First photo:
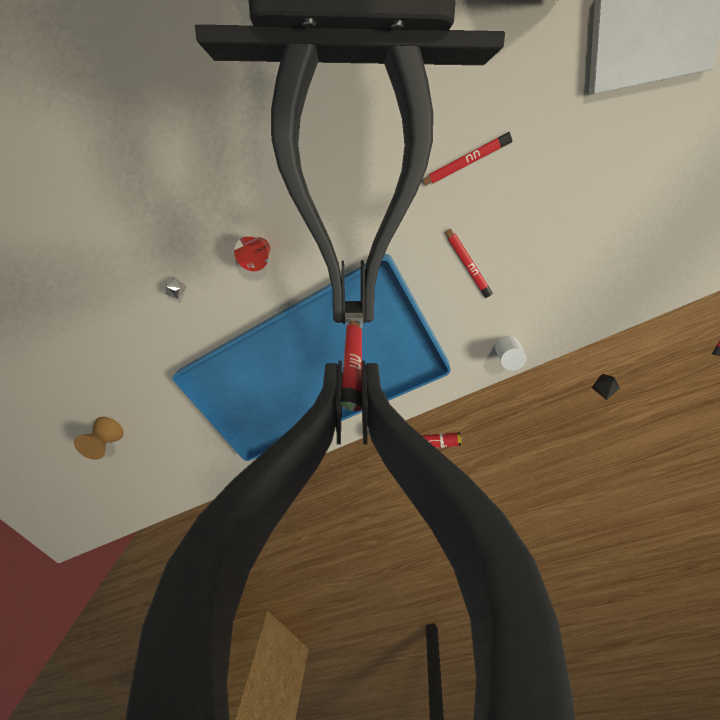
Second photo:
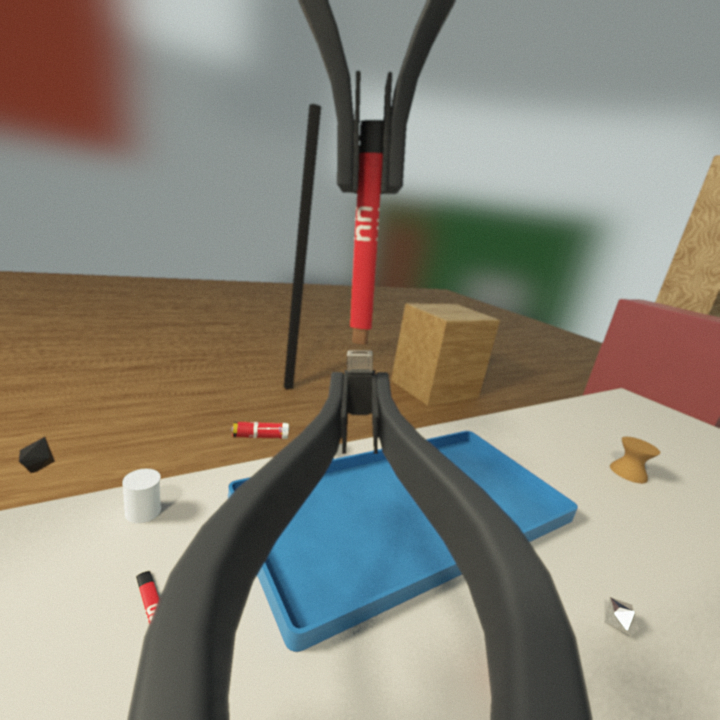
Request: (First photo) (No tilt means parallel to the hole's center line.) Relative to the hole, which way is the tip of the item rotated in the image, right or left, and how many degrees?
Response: Right, 3 degrees
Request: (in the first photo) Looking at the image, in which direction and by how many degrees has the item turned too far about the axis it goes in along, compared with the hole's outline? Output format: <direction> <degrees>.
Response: clockwise 20
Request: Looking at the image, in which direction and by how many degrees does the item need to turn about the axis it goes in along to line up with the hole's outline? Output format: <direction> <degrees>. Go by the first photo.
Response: counterclockwise 20
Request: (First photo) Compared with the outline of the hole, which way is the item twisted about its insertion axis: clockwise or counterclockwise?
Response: It's twisted clockwise.
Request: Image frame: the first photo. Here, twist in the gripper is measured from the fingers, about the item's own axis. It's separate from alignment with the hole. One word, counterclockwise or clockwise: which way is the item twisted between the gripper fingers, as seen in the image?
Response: clockwise
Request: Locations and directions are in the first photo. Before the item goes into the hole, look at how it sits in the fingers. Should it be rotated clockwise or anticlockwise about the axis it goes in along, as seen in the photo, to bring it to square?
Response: It should be rotated anticlockwise.
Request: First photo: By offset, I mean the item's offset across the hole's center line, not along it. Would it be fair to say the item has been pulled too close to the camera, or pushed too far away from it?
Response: pulled
